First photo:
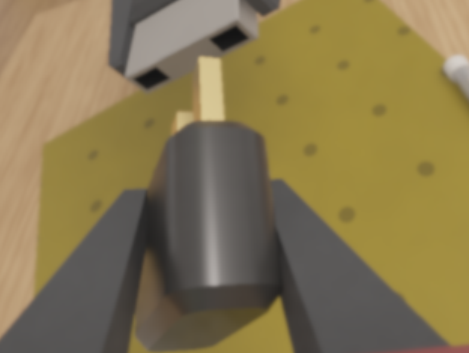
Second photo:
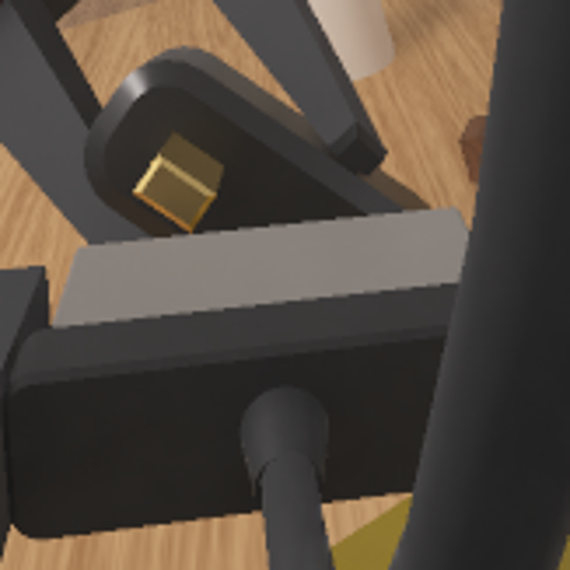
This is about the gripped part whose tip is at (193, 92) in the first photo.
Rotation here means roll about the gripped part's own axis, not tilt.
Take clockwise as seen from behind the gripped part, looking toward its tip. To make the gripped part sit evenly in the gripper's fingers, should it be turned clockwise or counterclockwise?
Counterclockwise

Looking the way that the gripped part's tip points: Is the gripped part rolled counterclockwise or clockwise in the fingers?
Clockwise

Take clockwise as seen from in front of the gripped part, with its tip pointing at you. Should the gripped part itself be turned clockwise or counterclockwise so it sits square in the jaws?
Clockwise

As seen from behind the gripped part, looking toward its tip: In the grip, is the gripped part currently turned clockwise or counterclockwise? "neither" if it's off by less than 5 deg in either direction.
Clockwise
